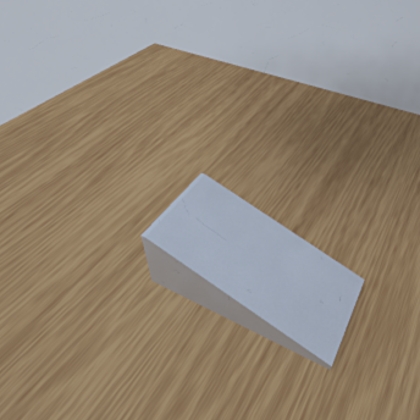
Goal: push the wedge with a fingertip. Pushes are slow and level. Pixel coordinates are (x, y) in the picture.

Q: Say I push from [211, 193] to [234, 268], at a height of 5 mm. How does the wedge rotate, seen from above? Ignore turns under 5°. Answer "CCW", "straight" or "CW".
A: CCW
